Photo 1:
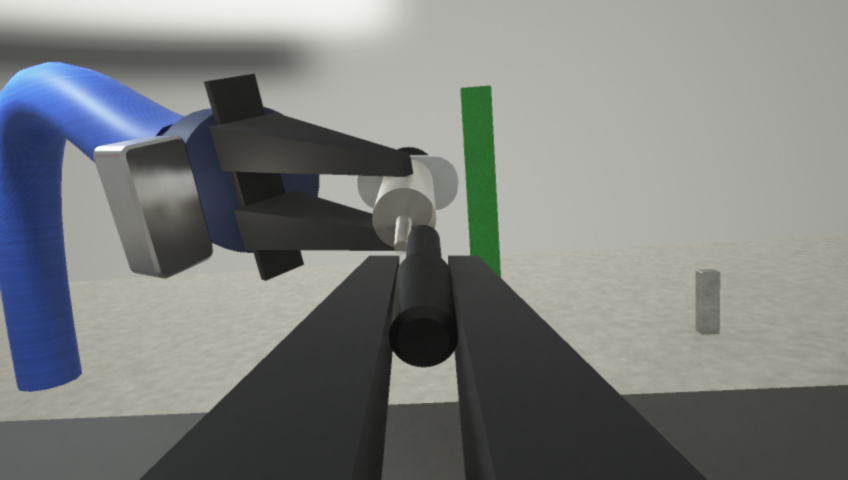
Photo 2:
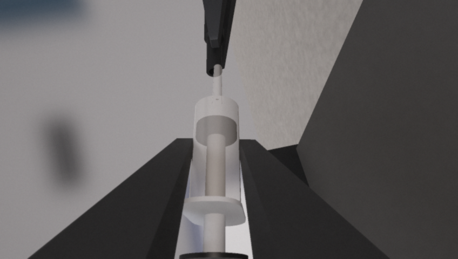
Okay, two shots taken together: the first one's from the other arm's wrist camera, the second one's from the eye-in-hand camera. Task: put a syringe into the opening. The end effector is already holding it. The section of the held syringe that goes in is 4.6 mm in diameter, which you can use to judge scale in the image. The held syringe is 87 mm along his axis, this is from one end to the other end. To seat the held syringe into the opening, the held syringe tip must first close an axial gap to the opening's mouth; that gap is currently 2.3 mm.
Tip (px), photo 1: [401, 247]
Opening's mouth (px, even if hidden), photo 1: [423, 240]
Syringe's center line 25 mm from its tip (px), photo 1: [404, 219]
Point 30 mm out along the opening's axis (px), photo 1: [423, 210]
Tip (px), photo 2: [217, 66]
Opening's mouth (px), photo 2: [214, 71]
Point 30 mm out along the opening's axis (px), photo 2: [214, 121]
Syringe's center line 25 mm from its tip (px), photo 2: [217, 108]
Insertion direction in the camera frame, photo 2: [-0.03, -0.87, 0.50]
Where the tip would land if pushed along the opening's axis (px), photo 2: [217, 63]
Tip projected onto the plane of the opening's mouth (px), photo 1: [400, 250]
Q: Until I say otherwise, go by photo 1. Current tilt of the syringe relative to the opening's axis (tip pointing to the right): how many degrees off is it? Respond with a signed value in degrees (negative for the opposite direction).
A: 0
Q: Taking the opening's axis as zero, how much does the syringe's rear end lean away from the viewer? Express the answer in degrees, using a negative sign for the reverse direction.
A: -1
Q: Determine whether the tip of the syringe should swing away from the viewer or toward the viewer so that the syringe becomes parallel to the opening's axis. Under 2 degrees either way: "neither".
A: neither
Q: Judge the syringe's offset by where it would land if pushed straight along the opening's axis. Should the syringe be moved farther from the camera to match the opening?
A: No
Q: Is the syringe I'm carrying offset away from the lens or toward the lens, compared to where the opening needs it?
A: It's offset away from the lens.
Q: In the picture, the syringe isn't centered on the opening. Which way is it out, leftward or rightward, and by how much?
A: Leftward, 6 mm
